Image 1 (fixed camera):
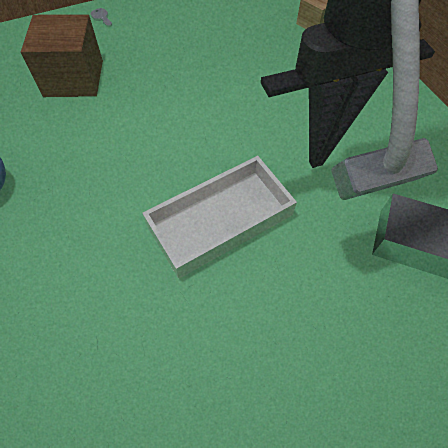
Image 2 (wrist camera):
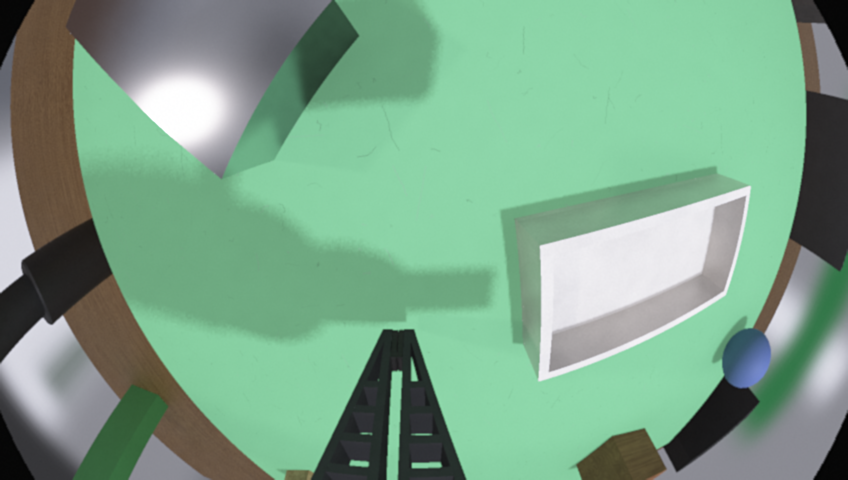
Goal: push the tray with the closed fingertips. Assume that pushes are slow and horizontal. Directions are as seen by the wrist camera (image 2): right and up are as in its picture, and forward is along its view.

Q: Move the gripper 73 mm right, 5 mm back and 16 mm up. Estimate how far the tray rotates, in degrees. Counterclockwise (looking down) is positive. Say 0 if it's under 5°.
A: 0

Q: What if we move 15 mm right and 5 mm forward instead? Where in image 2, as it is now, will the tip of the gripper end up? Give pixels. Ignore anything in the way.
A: (438, 332)

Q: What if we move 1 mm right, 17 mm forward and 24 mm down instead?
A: (406, 373)
